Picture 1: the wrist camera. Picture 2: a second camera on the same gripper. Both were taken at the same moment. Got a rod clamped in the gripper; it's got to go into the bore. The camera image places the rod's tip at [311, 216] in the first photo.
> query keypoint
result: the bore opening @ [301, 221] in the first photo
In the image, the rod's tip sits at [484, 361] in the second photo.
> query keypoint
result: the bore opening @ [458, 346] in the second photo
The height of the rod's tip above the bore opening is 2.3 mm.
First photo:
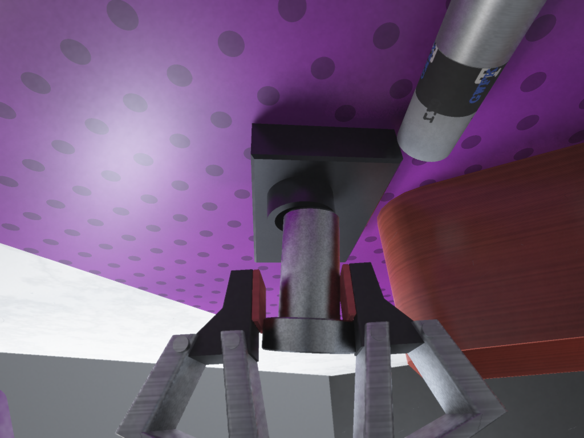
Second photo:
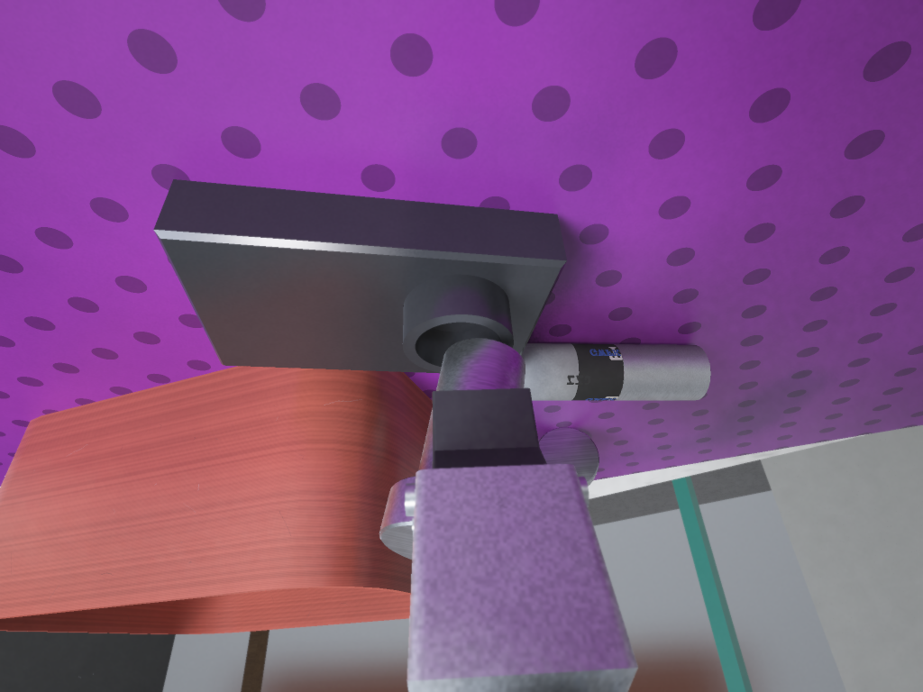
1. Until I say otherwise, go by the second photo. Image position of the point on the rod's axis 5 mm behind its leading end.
[482, 376]

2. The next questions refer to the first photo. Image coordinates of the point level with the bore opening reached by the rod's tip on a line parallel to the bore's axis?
[311, 211]

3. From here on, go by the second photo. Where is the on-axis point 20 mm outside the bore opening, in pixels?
[461, 418]

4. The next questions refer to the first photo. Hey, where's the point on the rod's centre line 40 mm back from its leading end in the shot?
[308, 323]

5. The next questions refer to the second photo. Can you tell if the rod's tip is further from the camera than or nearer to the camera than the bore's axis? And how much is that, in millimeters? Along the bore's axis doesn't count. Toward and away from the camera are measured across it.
Further, 4.3 mm

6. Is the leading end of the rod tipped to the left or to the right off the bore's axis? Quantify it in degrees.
Right, 11 degrees

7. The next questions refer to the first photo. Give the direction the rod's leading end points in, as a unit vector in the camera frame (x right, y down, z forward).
[0.04, -0.94, 0.35]

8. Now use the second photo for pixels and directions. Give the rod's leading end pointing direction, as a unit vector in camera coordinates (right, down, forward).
[0.15, -0.78, 0.60]

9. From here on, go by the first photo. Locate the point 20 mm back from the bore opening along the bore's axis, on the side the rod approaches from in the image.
[304, 265]

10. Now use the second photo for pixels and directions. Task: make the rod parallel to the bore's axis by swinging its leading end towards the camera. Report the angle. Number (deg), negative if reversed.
+6

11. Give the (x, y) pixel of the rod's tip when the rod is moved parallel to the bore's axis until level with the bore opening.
[484, 353]

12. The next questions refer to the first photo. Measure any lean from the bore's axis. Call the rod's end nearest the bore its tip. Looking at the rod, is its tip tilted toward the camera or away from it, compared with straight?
toward

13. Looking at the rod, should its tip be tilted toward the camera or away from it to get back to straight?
away
